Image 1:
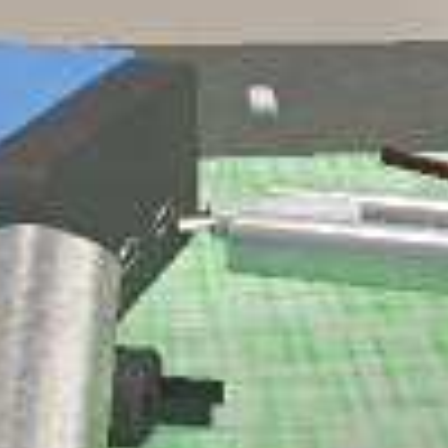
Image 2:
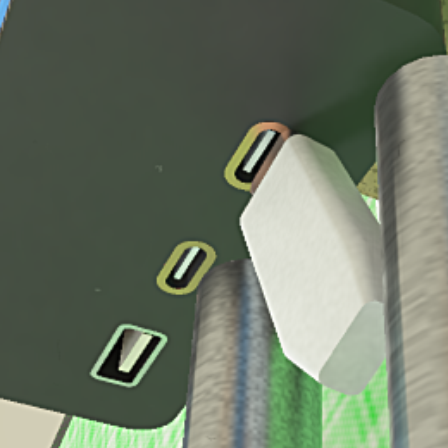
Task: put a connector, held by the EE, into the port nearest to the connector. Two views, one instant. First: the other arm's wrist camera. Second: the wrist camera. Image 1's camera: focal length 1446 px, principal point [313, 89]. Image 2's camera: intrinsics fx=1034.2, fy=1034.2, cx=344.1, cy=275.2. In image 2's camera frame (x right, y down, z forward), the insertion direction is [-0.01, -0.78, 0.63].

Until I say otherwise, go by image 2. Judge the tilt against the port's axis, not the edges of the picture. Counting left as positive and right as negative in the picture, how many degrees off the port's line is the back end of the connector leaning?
-10°

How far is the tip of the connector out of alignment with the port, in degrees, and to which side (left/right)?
10 degrees, left

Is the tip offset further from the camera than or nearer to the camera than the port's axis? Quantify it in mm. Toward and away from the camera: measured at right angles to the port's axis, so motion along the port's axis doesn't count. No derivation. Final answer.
Nearer, 1.0 mm

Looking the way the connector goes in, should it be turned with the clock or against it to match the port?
Against it

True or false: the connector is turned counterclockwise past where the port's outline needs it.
False

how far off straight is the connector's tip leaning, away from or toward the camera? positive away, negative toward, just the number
+25°

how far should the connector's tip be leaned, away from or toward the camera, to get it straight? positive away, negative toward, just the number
-25°
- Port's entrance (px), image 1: [163, 218]
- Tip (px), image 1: [175, 222]
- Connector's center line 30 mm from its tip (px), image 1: [319, 213]
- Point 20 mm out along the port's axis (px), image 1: [260, 227]
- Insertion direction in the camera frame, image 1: [-0.97, -0.07, 0.21]
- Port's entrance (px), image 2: [258, 156]
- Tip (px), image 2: [275, 163]
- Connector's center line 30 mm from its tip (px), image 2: [339, 299]
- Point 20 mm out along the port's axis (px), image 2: [250, 308]
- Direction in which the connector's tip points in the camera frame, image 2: [-0.23, -0.45, 0.86]
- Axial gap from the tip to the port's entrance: 1.9 mm
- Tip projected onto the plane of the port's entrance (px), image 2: [276, 151]
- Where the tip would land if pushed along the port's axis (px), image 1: [166, 221]
